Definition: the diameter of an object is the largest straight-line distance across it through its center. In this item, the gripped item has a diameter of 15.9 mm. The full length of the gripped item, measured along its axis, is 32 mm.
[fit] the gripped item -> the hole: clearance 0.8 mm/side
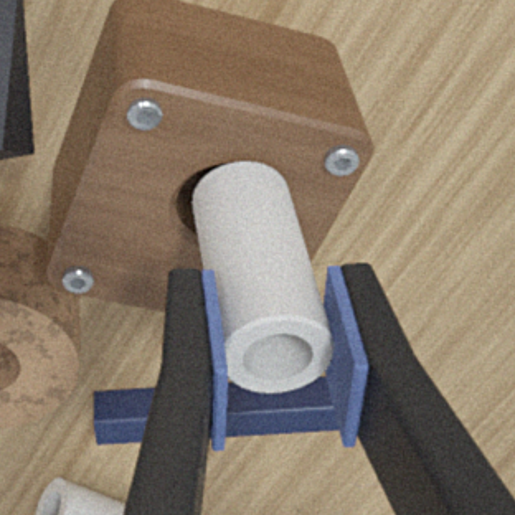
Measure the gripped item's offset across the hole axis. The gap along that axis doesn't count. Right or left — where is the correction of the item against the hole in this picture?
Left

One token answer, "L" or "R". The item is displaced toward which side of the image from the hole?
R

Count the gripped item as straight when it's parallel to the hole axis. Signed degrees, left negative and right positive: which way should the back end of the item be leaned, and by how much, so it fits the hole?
-2°

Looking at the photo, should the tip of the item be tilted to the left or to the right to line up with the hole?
To the right.

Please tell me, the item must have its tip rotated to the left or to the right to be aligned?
To the right.

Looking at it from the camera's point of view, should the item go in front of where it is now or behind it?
behind
